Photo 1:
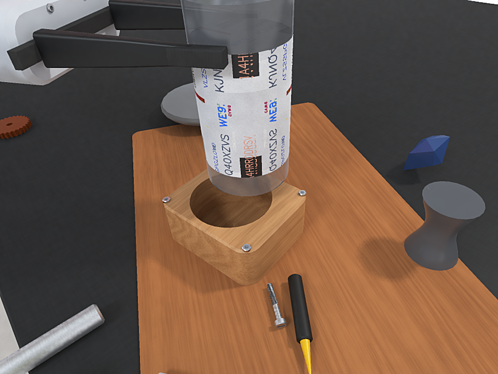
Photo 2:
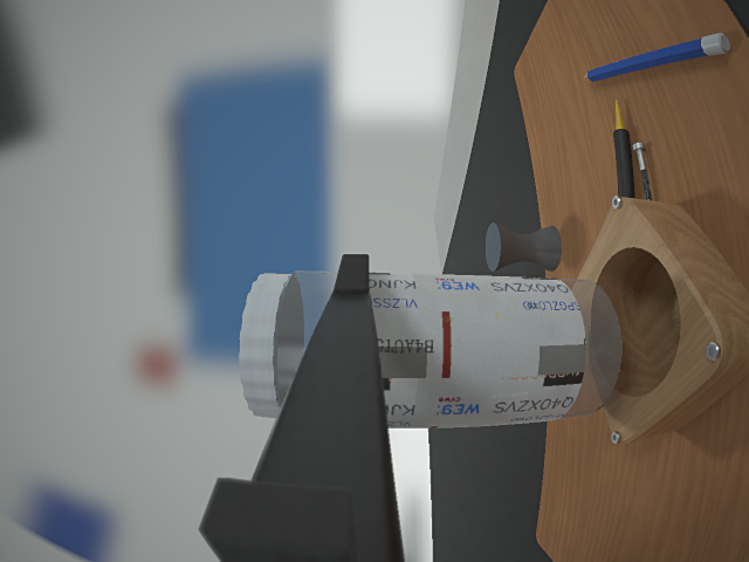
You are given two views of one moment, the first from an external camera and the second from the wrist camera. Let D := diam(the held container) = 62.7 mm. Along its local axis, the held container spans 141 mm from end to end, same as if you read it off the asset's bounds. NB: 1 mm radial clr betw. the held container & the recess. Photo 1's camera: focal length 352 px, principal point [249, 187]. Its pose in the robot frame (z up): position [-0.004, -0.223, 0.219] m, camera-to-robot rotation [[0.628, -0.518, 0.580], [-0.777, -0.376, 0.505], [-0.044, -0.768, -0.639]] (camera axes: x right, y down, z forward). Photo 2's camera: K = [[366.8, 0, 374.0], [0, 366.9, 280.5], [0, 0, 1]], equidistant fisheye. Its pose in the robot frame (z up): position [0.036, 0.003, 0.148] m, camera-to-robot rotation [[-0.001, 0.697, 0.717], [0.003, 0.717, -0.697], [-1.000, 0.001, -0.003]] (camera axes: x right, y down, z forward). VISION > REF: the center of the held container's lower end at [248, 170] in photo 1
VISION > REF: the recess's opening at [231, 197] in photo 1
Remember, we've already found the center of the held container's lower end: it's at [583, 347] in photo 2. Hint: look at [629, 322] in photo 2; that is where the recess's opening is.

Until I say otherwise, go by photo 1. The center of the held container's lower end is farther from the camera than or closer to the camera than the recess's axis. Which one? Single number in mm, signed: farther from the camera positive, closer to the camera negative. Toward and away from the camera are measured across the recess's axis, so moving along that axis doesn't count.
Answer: +13.5
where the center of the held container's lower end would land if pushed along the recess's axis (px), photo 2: [607, 345]
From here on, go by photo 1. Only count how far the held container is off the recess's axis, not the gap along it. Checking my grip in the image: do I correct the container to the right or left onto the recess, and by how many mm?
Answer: Left, 15.1 mm
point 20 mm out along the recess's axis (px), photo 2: [594, 324]
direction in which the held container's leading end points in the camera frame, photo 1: [0.05, 0.75, 0.66]
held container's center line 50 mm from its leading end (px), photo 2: [483, 350]
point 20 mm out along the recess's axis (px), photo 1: [229, 177]
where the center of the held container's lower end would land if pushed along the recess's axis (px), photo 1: [249, 185]
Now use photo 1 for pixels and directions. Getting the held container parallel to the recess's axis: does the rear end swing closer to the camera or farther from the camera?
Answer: farther
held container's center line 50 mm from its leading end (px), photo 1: [244, 114]
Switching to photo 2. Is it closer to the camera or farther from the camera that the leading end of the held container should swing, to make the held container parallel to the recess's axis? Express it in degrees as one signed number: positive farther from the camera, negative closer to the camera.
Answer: -0.7
